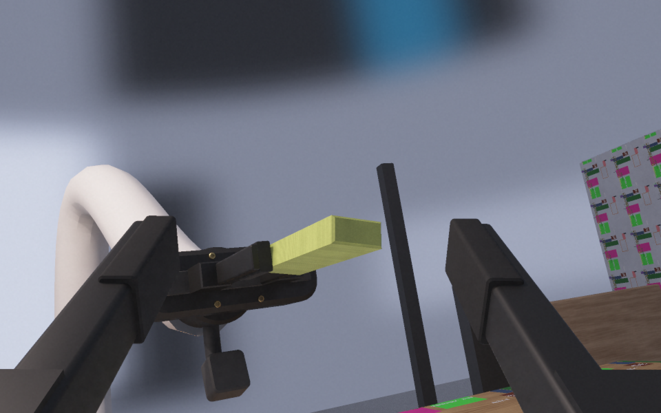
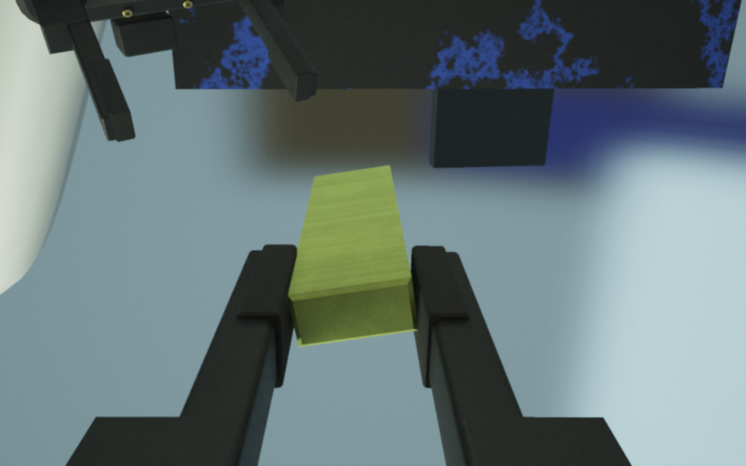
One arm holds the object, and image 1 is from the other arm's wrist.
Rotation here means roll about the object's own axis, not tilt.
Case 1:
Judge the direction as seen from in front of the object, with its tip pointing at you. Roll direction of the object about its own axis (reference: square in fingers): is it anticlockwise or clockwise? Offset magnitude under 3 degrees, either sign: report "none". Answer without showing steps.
clockwise

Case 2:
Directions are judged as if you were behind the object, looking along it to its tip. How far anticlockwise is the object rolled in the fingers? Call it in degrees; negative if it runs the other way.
10

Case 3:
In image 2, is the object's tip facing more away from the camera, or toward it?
away

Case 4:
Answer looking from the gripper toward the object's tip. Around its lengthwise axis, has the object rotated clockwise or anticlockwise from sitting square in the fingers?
anticlockwise

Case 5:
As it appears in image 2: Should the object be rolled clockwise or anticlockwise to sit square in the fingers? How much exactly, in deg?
10 degrees clockwise
